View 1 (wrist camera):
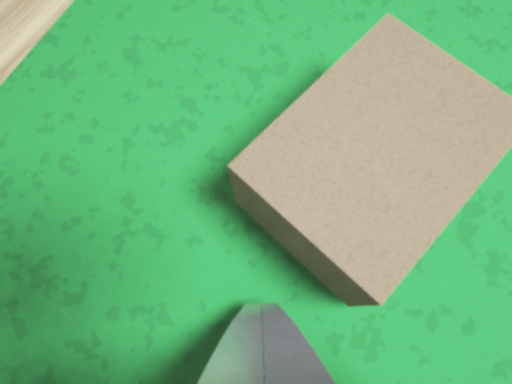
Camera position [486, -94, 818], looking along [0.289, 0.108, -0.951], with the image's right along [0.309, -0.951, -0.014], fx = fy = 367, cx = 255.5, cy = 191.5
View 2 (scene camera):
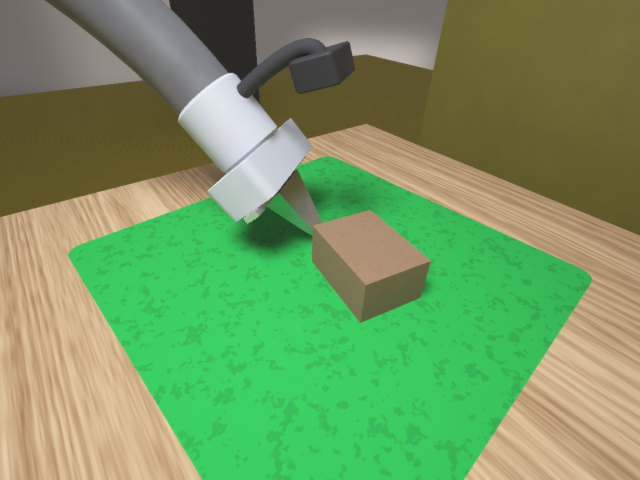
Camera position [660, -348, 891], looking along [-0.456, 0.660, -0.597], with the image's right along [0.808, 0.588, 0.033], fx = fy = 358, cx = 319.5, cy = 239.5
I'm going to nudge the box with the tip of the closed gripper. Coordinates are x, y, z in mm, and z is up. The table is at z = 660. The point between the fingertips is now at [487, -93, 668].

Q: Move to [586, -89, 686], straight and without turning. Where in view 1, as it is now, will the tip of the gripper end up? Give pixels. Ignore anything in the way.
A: [323, 68]

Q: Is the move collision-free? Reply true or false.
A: false
